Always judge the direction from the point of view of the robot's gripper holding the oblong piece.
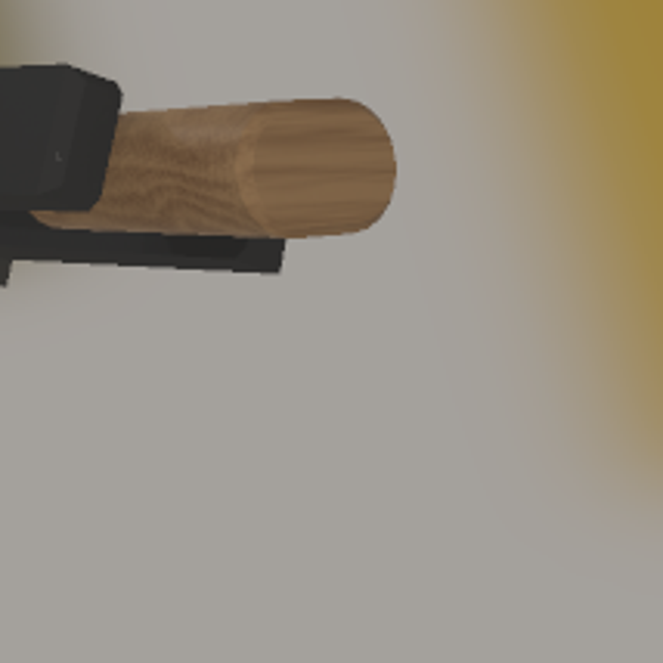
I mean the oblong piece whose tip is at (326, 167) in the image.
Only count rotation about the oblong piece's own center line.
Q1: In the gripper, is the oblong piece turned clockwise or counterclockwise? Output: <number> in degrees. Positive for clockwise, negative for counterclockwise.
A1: 18.8
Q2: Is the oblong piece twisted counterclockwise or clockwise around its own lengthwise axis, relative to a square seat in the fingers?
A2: Clockwise
